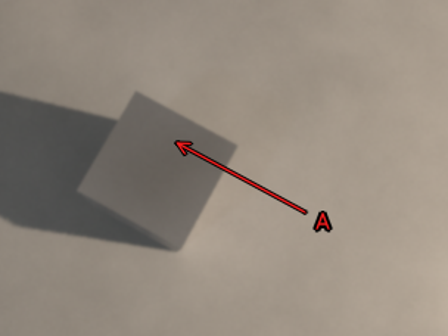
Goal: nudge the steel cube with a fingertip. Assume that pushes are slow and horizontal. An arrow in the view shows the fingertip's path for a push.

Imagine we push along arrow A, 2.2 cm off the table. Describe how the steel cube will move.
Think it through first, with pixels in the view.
The push goes from [305, 212] to [177, 143].
In the view, it goes mostly left.
The center of mass is at [157, 178].
The push's line passes above the center of mass.
Pushing left, above the center of mass, turns it counterclockwise.
Answer: It slides, and turns counterclockwise by about 50° (seen from above).
